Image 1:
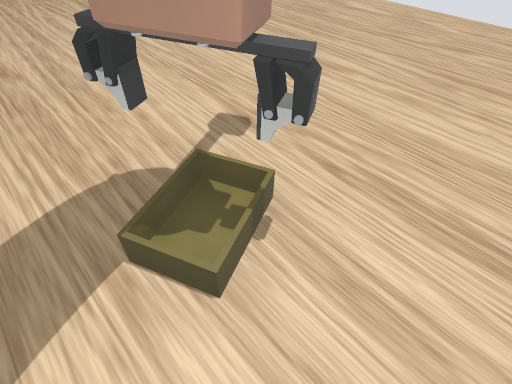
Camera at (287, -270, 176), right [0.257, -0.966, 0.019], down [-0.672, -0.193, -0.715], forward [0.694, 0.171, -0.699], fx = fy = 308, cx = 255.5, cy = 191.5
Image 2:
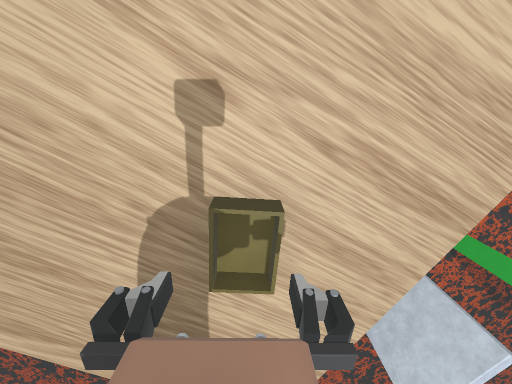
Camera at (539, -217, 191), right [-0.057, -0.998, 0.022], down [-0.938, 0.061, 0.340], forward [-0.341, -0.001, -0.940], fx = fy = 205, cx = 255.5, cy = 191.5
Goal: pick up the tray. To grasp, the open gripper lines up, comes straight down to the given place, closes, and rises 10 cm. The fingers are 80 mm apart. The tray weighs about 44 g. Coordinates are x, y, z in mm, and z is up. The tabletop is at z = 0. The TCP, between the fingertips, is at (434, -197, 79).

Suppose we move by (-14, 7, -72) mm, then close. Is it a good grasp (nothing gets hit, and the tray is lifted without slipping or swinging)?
No.

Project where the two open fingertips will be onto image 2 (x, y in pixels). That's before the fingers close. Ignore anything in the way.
(193, 240) and (270, 241)

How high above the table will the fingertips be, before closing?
7 mm
